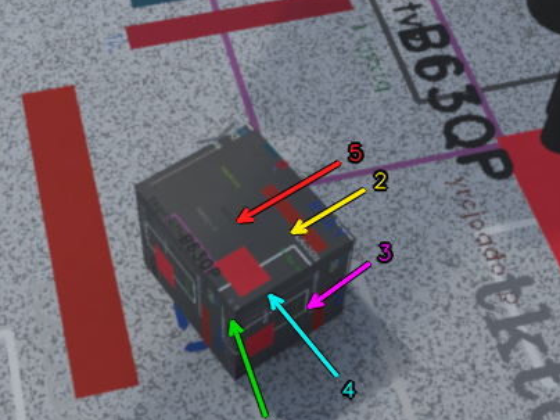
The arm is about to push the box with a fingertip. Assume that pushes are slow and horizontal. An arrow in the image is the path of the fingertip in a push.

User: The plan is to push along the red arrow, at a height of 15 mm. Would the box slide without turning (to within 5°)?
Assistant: No
